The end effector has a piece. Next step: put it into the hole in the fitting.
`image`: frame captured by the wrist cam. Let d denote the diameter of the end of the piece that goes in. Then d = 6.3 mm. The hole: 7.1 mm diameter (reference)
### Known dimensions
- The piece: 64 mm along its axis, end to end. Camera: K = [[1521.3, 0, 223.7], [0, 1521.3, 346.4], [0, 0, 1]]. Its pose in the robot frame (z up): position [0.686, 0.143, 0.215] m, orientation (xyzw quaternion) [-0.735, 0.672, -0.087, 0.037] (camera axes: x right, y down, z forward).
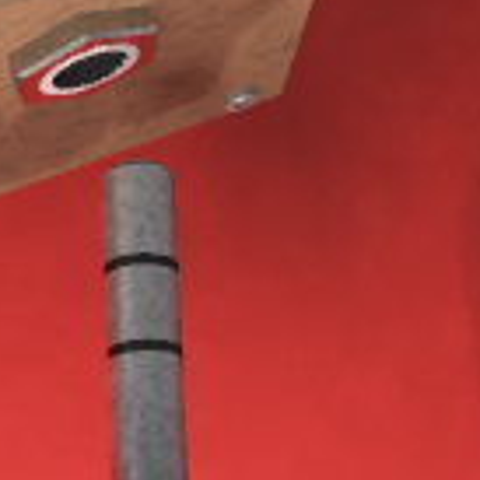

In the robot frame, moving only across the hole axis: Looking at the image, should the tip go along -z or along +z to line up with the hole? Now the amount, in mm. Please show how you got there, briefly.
Move right ≈ -0.7 mm, along [0.44, -0.89, 0.12]
Move farther from the camera ≈ -1.1 mm, along [0.05, -0.11, -0.99]
z: -0.7 × 0.12 + -1.1 × -0.99 = 1.0 mm
Final answer: 1.0 mm +z
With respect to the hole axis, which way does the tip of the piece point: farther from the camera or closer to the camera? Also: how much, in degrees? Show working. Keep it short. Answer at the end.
If it were straight, the piece would be seen about 75° from end-on
It's seen about 65° from end-on
Its rear end leans 75 - 65 = 10° closer to the camera, so its tip points farther from the camera
Final answer: 10° farther
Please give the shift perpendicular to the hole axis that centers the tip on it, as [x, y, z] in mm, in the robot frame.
[-0.4, 0.7, 1.0]
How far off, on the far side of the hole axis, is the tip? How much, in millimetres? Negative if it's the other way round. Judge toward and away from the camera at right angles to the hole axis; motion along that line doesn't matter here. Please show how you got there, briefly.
Tip at (137, 169), hole at (89, 69)
Gap along the axis ≈ 9.5 mm
Pushed straight in, it lands at (98, 70)
Its miss has a component of 4.3 px farther from the camera
Scale that way ≈ 3.79 px/mm
Offset = 4.3 / 3.79 = 1.1 mm
Final answer: 1.1
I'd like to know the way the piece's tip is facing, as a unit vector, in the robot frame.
[0.98, 0.12, -0.14]
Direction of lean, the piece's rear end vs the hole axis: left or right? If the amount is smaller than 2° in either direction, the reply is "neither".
left
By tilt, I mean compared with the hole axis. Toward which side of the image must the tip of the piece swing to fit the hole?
Left
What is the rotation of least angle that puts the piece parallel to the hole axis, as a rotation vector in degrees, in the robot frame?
[4, -7, 19]
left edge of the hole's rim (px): (51, 84)
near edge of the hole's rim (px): (84, 56)
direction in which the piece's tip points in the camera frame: [-0.05, -0.95, 0.31]
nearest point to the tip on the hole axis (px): (129, 169)
